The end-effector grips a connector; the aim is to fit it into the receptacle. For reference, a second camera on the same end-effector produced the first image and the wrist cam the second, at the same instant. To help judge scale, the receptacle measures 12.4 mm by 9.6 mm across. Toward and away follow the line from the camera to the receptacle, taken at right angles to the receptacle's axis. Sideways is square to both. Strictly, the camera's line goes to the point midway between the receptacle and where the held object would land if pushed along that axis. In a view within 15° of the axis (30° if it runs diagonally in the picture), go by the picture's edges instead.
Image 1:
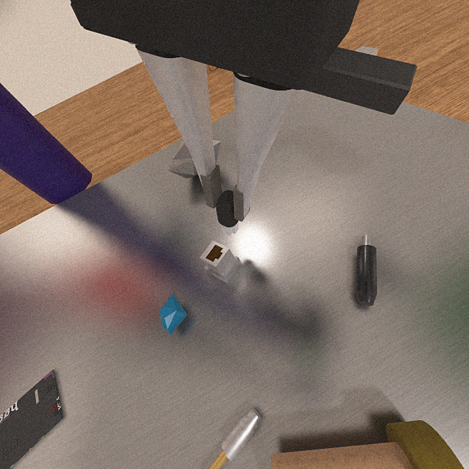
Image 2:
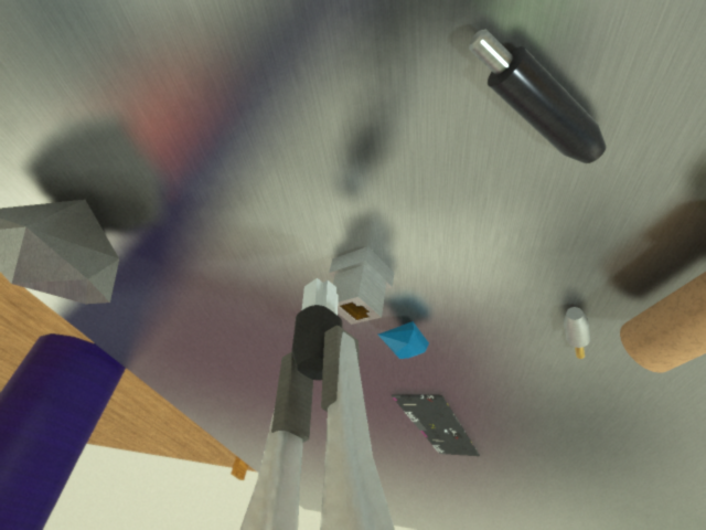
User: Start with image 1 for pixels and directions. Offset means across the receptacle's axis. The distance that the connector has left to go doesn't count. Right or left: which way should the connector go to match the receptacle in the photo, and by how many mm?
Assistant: Left, 19.3 mm
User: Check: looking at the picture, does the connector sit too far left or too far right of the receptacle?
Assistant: Too far right
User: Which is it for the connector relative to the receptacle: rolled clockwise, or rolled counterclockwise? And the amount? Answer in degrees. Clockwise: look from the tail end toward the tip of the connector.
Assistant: Counterclockwise, 4 degrees
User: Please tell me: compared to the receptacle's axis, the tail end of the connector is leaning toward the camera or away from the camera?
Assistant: Toward
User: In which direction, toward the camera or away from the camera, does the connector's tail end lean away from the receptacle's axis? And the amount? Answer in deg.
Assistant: Toward, 12 degrees
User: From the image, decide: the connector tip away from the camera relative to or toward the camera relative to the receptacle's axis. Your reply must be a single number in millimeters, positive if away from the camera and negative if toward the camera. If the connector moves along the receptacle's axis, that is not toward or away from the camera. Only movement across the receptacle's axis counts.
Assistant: +9.4
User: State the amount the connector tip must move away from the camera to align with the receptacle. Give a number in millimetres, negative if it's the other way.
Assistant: -9.4
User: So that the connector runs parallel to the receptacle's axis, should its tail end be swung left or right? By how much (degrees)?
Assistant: Left, 10 degrees
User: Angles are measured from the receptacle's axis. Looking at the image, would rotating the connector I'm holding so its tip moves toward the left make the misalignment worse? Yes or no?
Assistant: Yes
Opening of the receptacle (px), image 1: (214, 253)
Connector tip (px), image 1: (230, 228)
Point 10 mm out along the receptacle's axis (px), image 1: (209, 246)
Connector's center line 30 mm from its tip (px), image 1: (228, 203)
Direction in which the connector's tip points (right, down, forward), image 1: [0.00, 0.47, 0.88]
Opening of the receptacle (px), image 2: (354, 311)
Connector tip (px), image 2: (321, 290)
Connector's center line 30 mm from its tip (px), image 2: (317, 355)
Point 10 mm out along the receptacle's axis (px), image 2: (350, 332)
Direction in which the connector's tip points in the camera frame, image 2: [-0.01, -0.64, 0.77]
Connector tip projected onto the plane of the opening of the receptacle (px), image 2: (323, 283)
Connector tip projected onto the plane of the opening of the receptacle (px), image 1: (231, 230)
